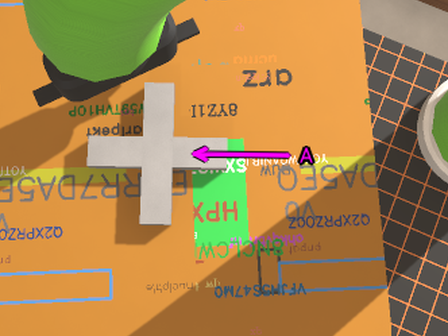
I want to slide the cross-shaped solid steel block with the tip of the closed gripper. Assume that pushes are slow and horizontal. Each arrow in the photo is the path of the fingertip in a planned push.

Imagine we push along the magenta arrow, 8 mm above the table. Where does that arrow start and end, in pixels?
From [287, 155] to [195, 153]

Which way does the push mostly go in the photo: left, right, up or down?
left

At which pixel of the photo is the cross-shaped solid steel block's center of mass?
[157, 153]

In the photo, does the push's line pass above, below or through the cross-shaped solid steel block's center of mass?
Through it

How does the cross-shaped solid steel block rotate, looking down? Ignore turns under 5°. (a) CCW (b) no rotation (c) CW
b
